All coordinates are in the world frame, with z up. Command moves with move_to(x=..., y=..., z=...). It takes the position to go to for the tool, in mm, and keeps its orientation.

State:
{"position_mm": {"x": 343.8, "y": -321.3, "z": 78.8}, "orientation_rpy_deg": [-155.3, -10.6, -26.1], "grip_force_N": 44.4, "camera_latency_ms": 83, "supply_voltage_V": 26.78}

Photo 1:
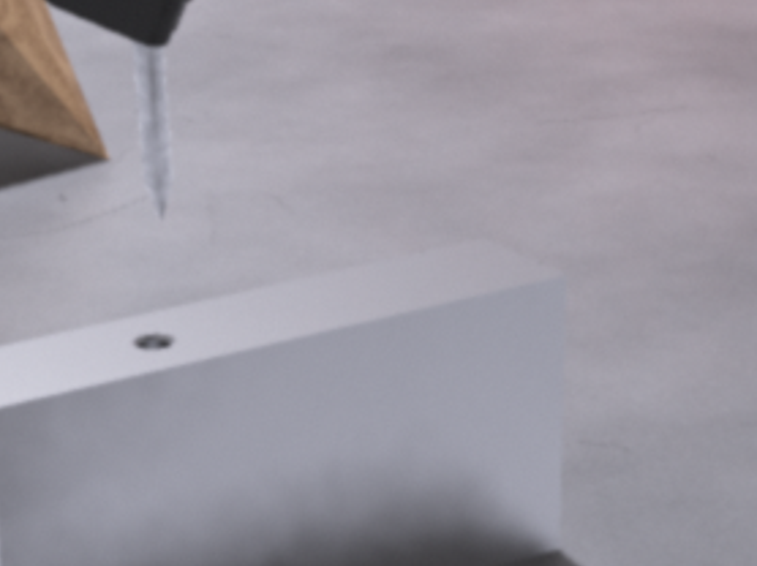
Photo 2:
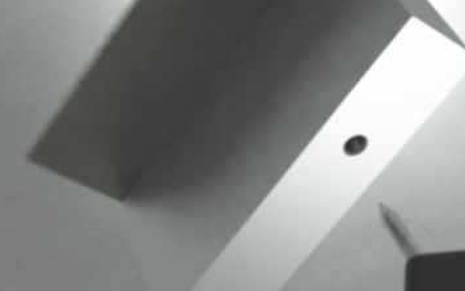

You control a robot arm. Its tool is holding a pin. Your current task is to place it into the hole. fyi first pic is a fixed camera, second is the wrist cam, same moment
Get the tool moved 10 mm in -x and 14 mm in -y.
move_to(x=333.8, y=-335.3, z=78.8)

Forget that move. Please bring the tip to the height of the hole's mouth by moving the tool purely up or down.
move_to(x=343.8, y=-321.3, z=63.7)
